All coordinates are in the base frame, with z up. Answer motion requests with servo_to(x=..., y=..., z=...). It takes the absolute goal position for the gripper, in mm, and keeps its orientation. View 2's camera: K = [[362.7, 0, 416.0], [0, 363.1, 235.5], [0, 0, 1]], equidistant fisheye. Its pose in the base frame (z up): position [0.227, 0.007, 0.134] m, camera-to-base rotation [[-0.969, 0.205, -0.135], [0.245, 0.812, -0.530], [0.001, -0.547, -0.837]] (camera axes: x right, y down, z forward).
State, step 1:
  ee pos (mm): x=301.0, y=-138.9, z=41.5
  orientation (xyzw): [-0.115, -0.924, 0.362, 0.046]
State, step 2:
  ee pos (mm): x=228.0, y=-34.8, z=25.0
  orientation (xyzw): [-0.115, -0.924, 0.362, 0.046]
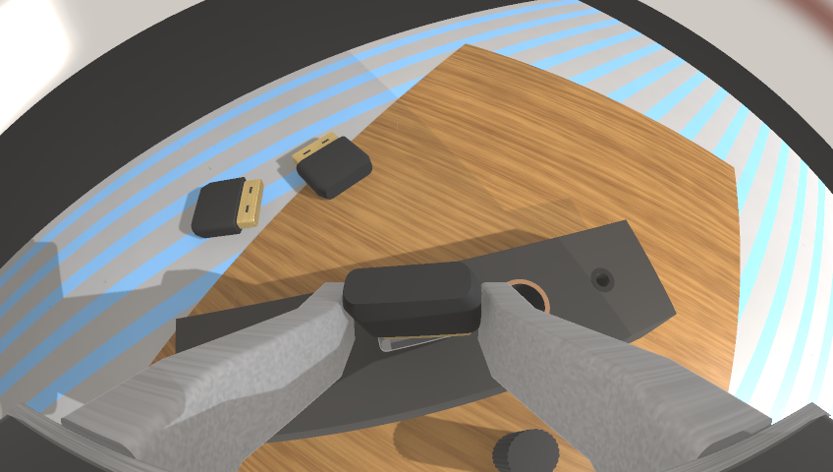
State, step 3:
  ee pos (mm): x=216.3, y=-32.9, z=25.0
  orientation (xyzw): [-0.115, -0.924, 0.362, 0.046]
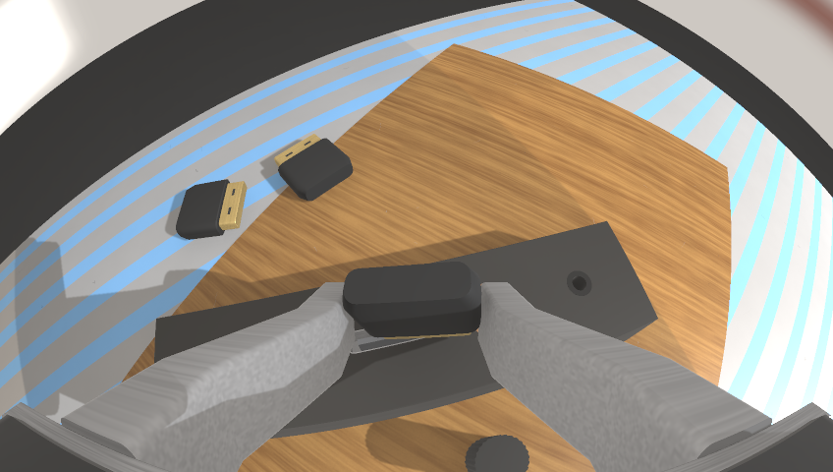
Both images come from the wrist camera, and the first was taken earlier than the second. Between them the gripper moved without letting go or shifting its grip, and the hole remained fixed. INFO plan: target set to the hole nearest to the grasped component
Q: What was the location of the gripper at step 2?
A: x=228.0, y=-34.8, z=25.0

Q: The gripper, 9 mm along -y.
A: servo_to(x=216.3, y=-41.9, z=25.0)

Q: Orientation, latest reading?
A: [-0.115, -0.924, 0.362, 0.046]
